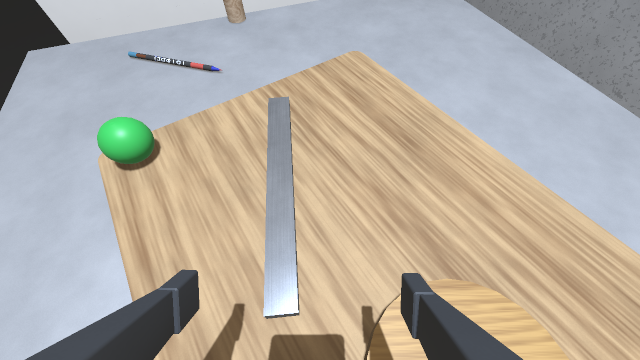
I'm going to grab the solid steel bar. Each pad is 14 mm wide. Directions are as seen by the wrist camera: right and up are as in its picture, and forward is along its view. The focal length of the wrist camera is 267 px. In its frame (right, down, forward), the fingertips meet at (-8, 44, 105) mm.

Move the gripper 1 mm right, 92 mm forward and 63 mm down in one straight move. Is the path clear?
No

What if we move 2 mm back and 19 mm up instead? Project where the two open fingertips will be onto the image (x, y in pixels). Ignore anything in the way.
(196, 243) and (402, 246)
